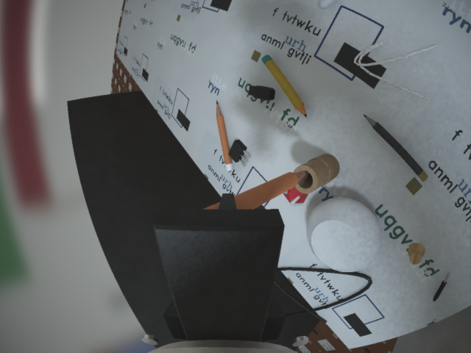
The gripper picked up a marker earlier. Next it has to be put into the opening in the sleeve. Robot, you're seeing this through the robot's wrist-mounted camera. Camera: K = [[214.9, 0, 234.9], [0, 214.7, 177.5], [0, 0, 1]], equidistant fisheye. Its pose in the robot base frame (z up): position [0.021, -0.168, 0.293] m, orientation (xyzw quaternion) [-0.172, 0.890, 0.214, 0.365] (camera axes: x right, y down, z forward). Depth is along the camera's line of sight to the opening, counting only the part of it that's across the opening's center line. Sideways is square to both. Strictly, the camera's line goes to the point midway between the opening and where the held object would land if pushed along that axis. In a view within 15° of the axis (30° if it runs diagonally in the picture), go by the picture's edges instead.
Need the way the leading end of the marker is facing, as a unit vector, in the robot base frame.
[0.00, 0.00, -1.00]

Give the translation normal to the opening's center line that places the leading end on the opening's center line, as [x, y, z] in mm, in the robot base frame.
[6.2, 19.2, 0.0]

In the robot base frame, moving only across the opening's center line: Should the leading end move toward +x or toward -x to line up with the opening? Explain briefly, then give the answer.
Move toward the bottom of the picture ≈ 6.9 mm, along [-0.79, 0.62, 0.00]
Move further from the camera ≈ 18.9 mm, along [0.62, 0.79, 0.00]
x: 6.9 × -0.79 + 18.9 × 0.62 = 6.3 mm
Answer: +x

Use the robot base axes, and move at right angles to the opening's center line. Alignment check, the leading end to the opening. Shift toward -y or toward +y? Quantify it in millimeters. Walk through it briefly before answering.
Move toward the bottom of the picture ≈ 6.9 mm, along [-0.79, 0.62, 0.00]
Move further from the camera ≈ 18.9 mm, along [0.62, 0.79, 0.00]
y: 6.9 × 0.62 + 18.9 × 0.79 = 19.2 mm
Answer: +y, 19.2 mm

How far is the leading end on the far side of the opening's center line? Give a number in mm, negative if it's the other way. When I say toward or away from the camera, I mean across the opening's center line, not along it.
-18.9

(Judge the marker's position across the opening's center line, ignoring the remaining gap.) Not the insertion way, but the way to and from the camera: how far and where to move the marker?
18.9 mm farther from the camera

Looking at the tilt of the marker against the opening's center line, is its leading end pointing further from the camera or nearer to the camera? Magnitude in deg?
0 deg

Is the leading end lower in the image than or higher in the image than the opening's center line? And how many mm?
higher, 6.9 mm

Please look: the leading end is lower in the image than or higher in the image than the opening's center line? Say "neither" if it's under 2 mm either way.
higher

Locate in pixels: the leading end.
(307, 171)

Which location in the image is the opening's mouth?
(304, 179)

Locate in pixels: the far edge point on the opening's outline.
(297, 183)

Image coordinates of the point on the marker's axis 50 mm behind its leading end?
(282, 184)

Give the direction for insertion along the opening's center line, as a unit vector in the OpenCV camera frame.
[0.72, -0.26, 0.64]

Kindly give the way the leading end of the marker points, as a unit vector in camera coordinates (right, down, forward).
[0.72, -0.26, 0.64]

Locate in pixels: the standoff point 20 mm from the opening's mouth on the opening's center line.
(296, 184)

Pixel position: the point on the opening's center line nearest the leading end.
(297, 183)

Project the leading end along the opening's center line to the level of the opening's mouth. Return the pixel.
(313, 168)

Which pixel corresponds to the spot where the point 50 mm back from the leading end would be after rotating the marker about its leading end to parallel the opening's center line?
(281, 184)
